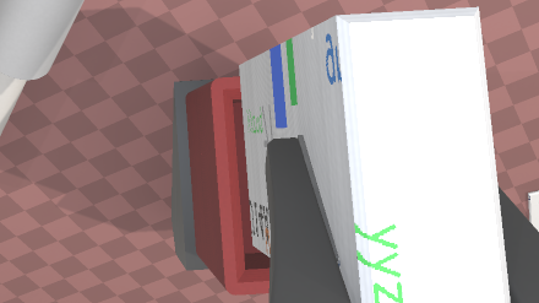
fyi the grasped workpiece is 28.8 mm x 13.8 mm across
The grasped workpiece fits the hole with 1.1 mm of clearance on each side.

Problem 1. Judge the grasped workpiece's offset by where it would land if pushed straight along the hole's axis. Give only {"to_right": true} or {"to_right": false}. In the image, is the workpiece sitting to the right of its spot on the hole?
{"to_right": false}

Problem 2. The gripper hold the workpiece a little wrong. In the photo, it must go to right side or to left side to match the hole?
Right side

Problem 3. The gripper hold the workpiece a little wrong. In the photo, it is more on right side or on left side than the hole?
Left side

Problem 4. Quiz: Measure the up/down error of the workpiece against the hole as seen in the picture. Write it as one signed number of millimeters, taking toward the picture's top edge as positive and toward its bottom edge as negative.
+5.7 mm

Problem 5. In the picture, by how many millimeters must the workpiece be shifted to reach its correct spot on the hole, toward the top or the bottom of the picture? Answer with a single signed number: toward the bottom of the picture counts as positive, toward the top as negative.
+5.7 mm
